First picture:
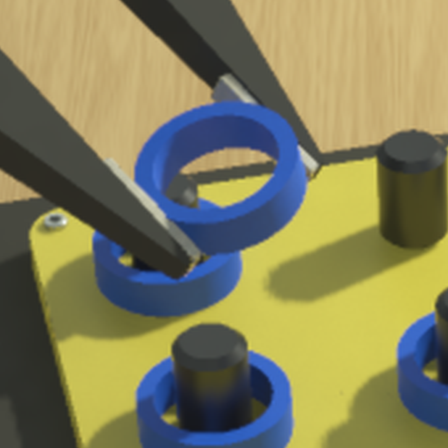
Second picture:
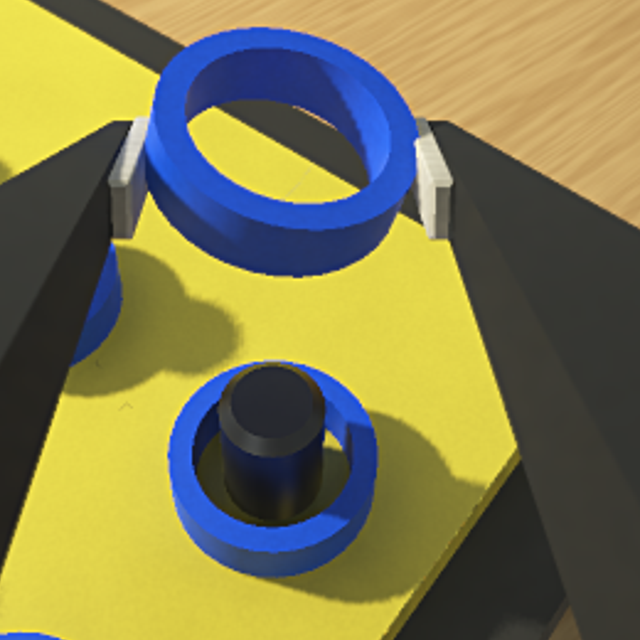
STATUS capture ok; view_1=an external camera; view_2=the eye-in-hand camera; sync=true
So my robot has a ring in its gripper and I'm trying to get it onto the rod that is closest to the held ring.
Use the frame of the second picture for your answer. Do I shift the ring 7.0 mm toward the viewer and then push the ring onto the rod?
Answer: Not yet. Tilt the ring's back end 13 degrees to the left, pivoting on its leading end. Then make that move, and slide it straight on.
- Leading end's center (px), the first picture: (225, 194)
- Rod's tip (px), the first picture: (208, 340)
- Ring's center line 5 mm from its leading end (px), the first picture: (219, 174)
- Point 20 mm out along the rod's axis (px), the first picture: (201, 249)
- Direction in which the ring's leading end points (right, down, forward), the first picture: [0.16, 0.62, 0.77]
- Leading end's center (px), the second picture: (272, 172)
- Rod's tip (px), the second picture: (271, 401)
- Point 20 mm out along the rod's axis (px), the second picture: (269, 308)
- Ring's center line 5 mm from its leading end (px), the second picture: (282, 140)
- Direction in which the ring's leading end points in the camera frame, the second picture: [-0.22, 0.66, 0.72]
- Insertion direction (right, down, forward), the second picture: [0.01, 0.68, 0.73]
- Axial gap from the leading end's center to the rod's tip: 34.9 mm
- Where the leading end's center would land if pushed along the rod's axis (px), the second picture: (275, 353)
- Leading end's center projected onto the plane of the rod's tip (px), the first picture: (237, 356)

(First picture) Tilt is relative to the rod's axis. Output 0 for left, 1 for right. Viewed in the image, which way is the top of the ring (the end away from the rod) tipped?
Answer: 0
